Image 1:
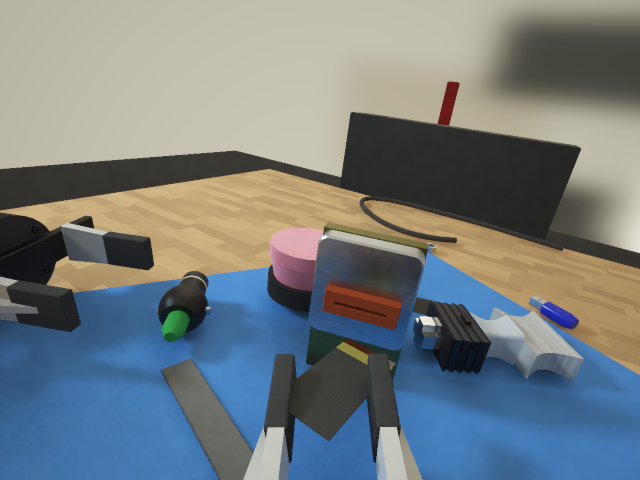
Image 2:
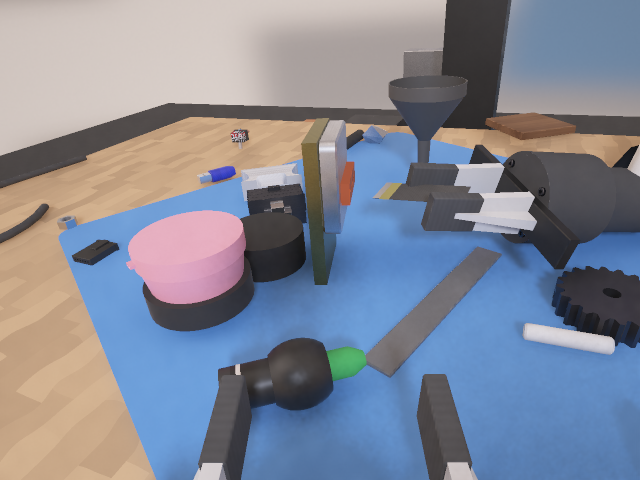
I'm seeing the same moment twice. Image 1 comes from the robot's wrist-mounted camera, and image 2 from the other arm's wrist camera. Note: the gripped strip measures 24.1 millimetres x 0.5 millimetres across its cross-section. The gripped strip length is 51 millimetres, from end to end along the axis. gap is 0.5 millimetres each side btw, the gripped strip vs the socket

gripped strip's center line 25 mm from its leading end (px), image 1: [341, 378]
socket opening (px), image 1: [360, 309]

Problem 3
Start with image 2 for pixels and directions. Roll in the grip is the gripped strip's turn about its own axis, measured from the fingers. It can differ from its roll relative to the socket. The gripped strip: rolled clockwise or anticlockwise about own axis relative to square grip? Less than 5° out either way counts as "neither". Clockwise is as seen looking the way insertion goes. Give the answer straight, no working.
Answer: clockwise
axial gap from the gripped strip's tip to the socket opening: 15.8 mm

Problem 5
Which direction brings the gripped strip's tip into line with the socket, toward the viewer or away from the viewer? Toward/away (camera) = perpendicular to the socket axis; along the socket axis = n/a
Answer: toward

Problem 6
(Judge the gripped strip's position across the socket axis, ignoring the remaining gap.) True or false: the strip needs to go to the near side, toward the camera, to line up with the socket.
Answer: True
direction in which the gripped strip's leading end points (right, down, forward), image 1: [0.56, -0.18, 0.81]
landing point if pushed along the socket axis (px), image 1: [375, 330]
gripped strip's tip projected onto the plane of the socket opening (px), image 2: [354, 190]
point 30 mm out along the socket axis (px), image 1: [346, 348]

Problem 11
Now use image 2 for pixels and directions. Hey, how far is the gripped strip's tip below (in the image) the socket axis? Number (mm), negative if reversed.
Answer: +4.8

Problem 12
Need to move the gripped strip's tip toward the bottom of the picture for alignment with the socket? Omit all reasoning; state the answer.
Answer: no
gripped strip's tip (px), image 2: [380, 190]

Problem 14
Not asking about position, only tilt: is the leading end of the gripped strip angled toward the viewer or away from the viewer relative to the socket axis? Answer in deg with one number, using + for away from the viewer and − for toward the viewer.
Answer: +20.0

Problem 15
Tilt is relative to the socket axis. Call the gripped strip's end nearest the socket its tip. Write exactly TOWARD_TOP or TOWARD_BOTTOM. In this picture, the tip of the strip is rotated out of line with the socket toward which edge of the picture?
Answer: TOWARD_TOP
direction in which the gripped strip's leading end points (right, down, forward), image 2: [-0.88, -0.11, 0.47]
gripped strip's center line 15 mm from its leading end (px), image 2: [403, 191]
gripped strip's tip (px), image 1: [370, 350]
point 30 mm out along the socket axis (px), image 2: [404, 181]
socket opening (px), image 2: [352, 182]

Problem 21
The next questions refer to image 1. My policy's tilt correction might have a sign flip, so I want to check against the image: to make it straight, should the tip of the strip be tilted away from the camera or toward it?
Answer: The tip should be tilted toward the camera.

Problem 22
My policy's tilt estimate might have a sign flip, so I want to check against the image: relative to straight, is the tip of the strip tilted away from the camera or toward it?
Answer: The tip is tilted away from the camera.
